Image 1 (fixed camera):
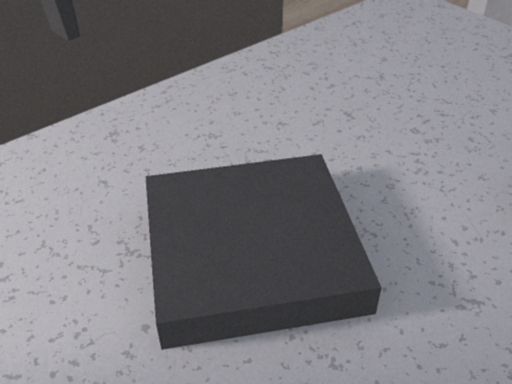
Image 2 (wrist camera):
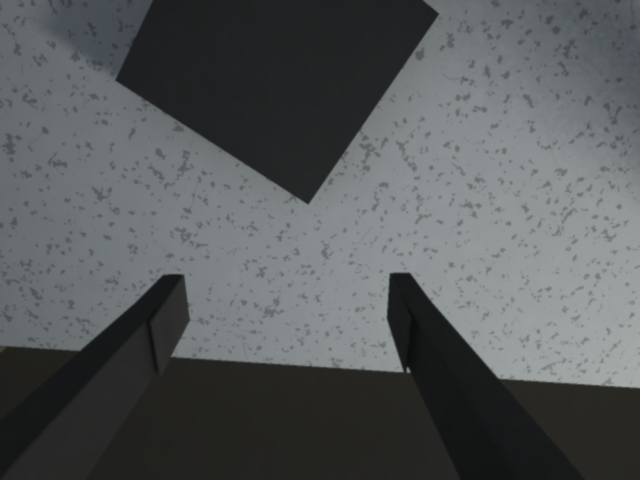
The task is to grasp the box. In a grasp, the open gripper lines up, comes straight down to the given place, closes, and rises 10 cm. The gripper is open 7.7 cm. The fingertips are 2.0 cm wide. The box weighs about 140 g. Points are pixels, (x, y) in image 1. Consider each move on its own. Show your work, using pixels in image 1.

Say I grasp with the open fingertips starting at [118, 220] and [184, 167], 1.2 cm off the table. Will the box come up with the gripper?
Way in: clear.
The fingers overlap it by 1.6 cm from their tips.
They meet a corner or a slope.
That's too steep for friction to hold.
Answer: No

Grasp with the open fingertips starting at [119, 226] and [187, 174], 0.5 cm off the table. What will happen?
Way in: clear.
The fingers overlap it by 2.2 cm from their tips.
They meet a corner or a slope.
That's too steep for friction to hold.
Answer: It slips out as the fingers close.
